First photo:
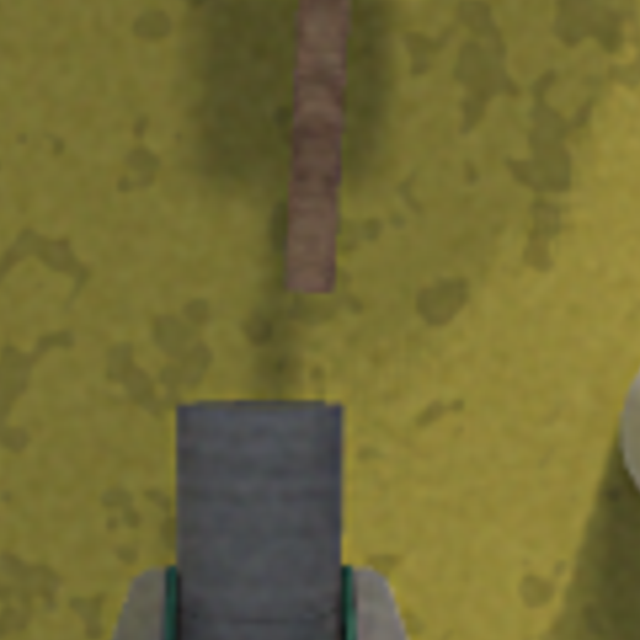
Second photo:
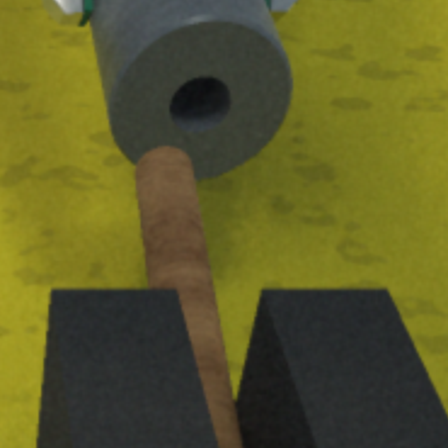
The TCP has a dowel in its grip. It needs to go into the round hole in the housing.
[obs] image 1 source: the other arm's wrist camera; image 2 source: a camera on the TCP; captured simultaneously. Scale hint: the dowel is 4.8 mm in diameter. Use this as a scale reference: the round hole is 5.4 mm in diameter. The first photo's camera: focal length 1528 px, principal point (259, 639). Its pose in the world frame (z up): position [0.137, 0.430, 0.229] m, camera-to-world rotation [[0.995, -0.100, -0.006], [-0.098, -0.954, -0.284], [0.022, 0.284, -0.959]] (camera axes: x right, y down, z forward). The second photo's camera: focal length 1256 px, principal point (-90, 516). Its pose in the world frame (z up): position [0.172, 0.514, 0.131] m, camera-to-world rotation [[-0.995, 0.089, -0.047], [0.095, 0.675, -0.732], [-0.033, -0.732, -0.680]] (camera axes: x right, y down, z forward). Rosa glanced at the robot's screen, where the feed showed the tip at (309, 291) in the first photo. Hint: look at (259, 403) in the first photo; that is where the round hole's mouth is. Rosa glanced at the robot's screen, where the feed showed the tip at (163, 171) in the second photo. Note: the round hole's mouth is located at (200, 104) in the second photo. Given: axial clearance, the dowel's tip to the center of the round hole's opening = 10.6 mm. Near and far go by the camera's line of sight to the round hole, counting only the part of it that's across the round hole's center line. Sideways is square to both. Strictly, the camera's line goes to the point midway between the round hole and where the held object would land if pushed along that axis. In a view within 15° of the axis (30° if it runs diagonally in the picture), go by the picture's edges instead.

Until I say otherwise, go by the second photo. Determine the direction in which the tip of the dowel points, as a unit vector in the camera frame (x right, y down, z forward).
[0.05, -0.75, 0.66]
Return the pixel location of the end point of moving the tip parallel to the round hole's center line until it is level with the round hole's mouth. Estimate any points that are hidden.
(147, 105)
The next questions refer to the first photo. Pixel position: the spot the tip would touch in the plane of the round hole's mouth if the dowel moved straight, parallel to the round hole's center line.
(308, 403)
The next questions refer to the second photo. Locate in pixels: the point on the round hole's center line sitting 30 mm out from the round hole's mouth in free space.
(263, 319)
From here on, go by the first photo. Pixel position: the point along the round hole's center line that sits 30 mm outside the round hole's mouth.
(259, 76)
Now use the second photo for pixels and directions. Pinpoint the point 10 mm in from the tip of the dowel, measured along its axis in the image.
(174, 244)
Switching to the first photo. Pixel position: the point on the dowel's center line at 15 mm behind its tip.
(317, 127)
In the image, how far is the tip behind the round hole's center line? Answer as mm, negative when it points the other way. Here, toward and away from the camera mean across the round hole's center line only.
+0.1
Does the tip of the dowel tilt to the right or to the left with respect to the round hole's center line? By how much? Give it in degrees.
Left, 3°
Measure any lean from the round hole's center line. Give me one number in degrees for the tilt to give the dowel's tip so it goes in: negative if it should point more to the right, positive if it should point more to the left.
-3°
